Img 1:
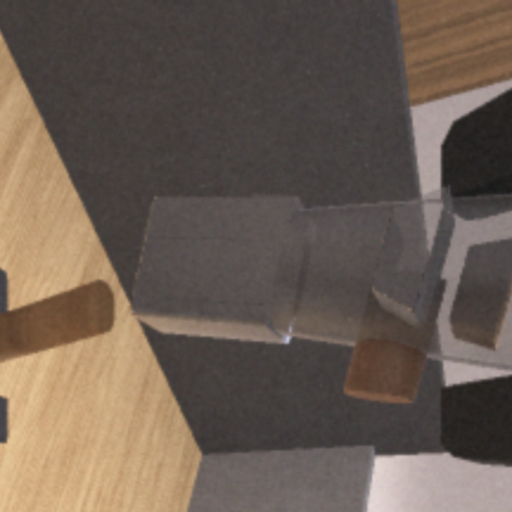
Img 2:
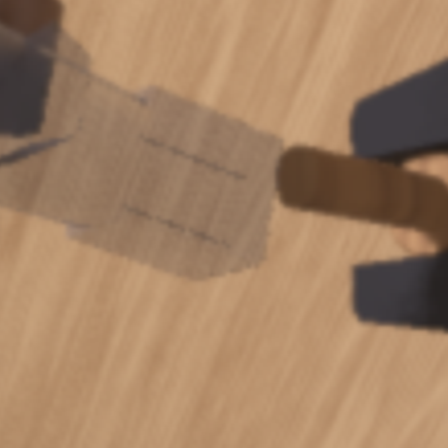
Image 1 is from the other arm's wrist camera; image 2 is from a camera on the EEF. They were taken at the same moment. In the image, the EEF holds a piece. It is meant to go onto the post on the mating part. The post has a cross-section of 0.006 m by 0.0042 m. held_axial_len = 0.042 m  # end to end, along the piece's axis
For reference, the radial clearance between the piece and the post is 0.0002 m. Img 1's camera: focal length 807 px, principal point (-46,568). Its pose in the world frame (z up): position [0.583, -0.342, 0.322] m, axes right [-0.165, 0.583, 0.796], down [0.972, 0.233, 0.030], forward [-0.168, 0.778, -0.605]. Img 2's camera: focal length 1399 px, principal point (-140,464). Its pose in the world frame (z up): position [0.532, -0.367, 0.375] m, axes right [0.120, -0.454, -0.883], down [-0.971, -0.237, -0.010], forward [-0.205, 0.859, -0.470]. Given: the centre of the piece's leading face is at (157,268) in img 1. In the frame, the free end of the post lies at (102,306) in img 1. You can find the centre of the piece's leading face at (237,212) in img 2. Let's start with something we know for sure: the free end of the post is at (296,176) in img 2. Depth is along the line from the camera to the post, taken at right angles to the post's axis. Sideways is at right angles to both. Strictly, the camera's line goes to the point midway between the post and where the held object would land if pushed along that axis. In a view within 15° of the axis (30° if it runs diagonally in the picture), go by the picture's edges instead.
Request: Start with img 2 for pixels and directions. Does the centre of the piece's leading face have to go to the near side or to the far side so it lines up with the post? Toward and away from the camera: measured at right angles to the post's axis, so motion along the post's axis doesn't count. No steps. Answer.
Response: Near side

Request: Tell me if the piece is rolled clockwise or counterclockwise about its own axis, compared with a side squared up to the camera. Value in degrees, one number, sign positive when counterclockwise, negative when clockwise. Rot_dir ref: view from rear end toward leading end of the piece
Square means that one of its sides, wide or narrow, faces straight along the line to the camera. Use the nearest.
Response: +24.0

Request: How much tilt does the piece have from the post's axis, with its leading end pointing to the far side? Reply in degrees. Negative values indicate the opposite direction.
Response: -19.4

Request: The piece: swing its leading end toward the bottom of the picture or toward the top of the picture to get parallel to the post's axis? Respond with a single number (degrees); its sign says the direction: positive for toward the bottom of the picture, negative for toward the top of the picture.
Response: -8.9
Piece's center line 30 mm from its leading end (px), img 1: (468,282)
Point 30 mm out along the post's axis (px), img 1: (379,218)
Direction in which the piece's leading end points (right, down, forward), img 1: [-0.80, -0.25, 0.54]
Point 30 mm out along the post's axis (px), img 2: (84,133)
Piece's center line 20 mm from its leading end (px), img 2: (56,142)
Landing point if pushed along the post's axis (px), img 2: (270,217)
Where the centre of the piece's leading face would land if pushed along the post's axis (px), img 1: (117,281)

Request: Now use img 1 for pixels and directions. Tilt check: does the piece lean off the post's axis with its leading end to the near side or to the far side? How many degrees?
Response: Near side, 9.1°

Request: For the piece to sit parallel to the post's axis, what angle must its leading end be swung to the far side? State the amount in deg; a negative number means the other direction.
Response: +9.1
